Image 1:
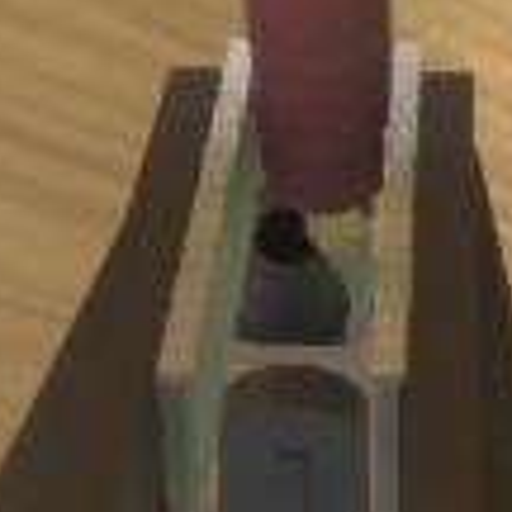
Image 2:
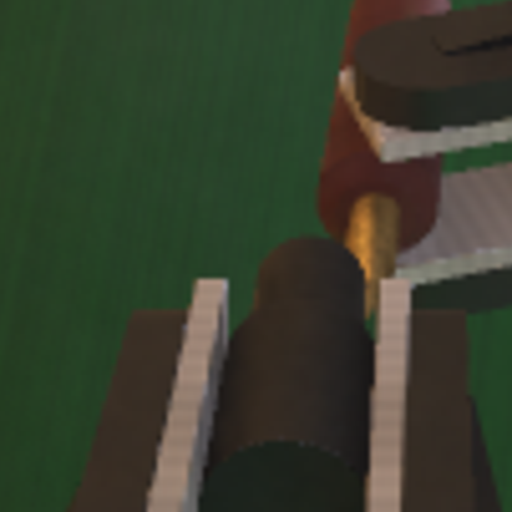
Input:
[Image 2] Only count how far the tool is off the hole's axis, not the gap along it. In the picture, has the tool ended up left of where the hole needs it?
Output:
No

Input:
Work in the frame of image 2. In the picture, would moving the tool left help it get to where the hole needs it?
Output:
Yes

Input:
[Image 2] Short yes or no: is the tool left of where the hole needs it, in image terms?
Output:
No

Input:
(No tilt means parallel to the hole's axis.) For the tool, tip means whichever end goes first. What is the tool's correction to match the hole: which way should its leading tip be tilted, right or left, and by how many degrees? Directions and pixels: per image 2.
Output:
Right, 2 degrees

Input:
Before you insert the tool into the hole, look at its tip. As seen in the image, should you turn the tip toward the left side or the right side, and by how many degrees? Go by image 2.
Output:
The right side, 2 degrees

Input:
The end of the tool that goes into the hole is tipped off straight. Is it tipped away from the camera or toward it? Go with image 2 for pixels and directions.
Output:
away

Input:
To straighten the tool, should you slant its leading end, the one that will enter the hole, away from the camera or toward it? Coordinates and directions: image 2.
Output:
toward

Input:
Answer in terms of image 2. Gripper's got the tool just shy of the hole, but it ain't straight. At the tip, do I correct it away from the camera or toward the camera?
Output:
Toward

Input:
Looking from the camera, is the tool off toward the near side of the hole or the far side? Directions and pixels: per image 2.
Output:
Far side

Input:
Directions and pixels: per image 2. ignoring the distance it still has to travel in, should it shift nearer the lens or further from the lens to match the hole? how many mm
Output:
nearer the lens, 4.2 mm
